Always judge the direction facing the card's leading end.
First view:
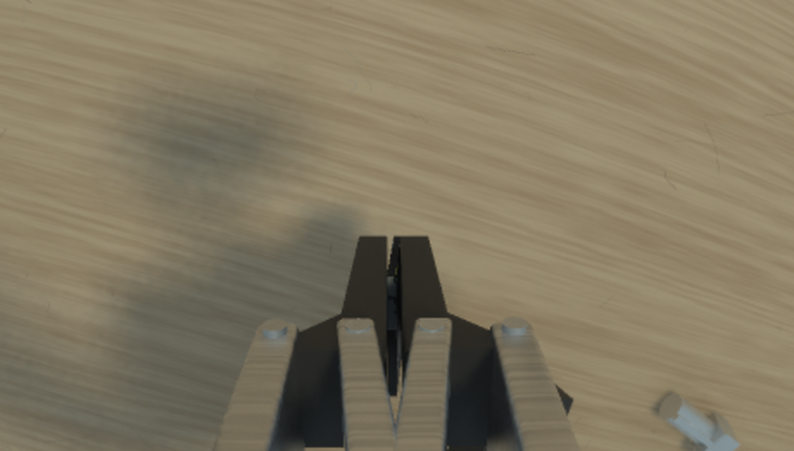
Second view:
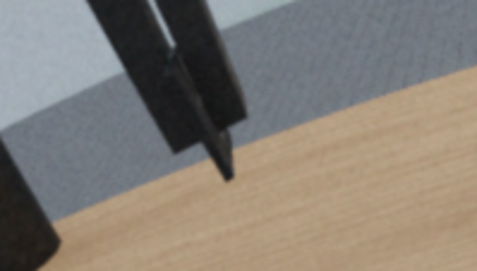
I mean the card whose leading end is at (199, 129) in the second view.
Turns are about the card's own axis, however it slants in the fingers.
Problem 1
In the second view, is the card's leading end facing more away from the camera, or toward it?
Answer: Toward
